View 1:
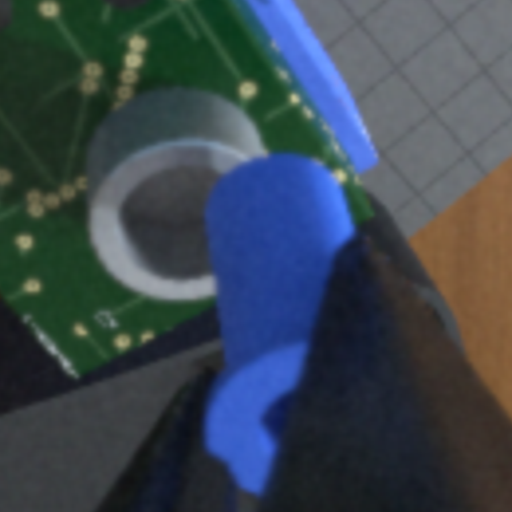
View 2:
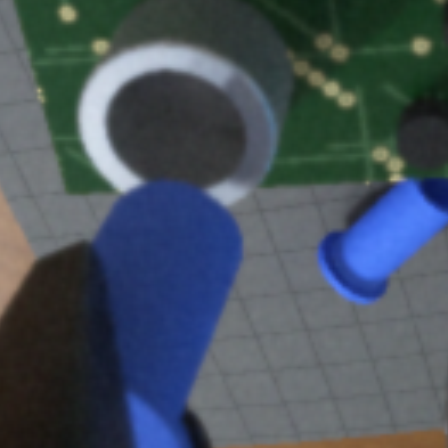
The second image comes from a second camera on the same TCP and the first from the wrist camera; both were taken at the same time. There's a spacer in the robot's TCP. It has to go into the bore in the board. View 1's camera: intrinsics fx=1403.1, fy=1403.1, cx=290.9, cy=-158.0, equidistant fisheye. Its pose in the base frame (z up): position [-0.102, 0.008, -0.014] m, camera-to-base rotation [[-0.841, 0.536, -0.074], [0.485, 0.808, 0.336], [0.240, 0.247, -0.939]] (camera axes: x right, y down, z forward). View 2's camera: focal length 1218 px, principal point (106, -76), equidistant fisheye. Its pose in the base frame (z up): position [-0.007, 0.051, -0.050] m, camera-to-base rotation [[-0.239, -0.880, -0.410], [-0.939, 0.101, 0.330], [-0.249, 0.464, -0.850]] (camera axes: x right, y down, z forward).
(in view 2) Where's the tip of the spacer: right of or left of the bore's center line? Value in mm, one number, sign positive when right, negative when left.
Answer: 4.2
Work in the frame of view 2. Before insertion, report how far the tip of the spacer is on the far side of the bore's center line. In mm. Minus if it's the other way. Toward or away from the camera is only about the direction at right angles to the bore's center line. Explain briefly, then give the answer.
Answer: View 2: leading end at (174, 240), bore at (175, 132)
View 1: leading end at (274, 211), bore at (185, 224)
Let g be the gap along the axis, d the offset away from view 2's camera, and s the offset to the right in view 2
s ≈ 4.2 mm
In view 2 it looks 10.8 mm out along the axis: 0.57 g + 0.82 d - 0.02 s = 10.8
In view 1 it looks 9.8 mm across the axis (right is positive): 0.99 d + 0.1 s = 9.8
Solving: g = 5.5 mm, d = 9.5 mm
Final answer: 9.5
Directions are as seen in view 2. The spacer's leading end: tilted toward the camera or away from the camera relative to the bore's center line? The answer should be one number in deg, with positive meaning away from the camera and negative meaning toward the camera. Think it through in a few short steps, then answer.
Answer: Leading end at (174, 240)
10 mm back along its center line: (148, 294)
If it were straight, that would be at (151, 298)
The difference has a component of 2.4 px toward the camera
At about 7.25 px/mm, that's 2.4 / 7.25 = 0.3 mm
Its tail end leans asin(0.3 / 10) = 2° that way, so its leading end points away from the camera
Final answer: 2
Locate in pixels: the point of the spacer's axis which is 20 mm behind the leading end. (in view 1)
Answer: (299, 328)
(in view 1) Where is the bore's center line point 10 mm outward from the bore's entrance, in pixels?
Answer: (194, 274)
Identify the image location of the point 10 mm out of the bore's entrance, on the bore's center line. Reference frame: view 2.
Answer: (152, 185)
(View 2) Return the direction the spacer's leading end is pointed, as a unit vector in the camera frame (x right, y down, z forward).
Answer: [0.31, -0.34, 0.89]
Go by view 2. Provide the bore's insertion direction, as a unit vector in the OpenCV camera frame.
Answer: [0.27, -0.38, 0.88]
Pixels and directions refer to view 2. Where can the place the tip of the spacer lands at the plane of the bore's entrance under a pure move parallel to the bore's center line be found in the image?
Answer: (185, 211)
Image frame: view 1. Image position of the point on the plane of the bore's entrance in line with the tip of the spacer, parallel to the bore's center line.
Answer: (267, 186)
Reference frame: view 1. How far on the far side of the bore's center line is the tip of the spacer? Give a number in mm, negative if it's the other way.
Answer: -2.6
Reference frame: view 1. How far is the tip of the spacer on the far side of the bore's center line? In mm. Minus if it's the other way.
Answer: -2.6
